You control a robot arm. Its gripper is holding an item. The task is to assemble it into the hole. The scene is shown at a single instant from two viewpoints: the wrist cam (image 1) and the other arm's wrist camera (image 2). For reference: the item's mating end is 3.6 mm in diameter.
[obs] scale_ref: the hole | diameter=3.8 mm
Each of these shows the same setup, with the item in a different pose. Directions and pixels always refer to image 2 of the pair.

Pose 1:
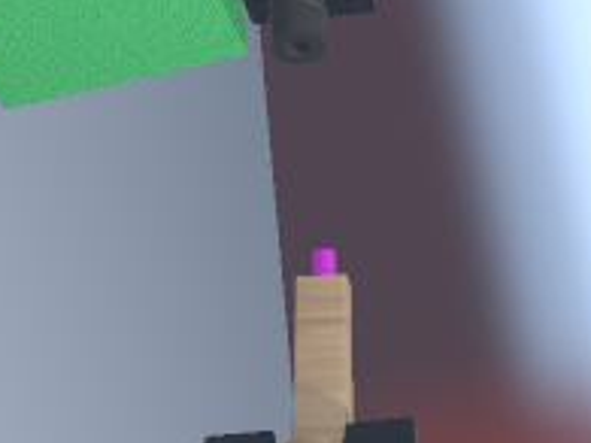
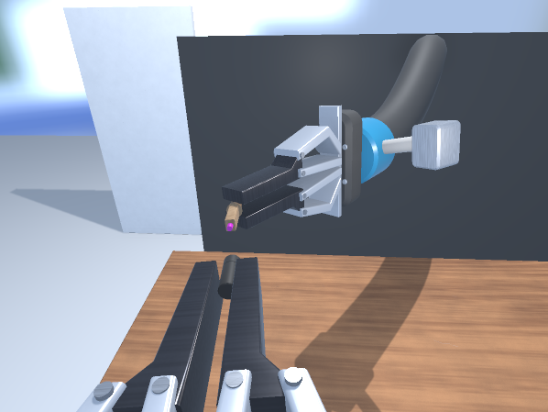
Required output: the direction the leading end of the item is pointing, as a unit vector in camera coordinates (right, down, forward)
[0.00, 0.37, -0.93]

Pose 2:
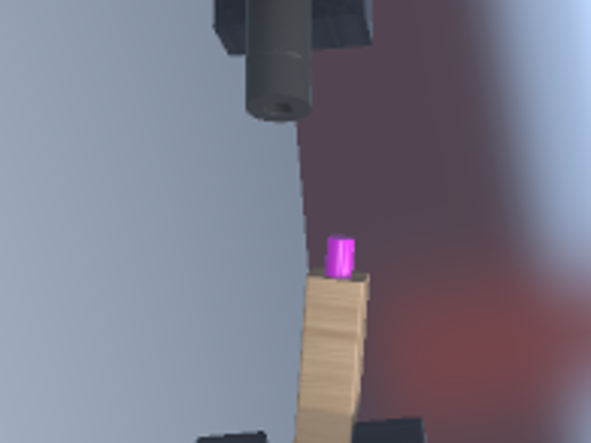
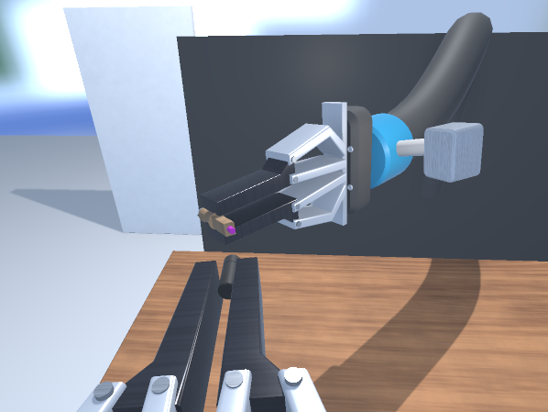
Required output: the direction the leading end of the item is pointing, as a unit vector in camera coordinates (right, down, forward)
[0.44, 0.15, -0.89]

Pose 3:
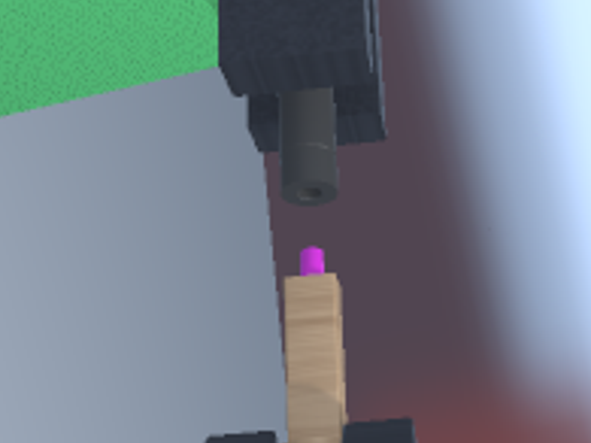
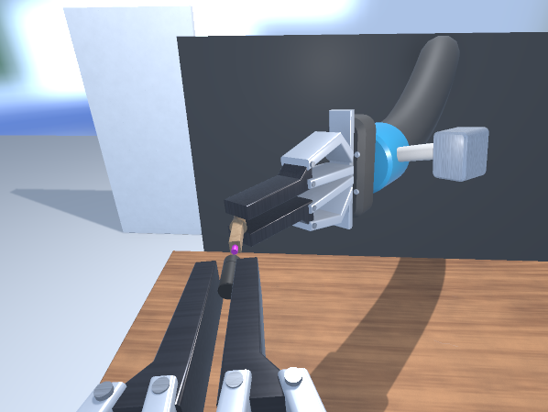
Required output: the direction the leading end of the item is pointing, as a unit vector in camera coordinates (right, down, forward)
[0.01, 0.39, -0.92]
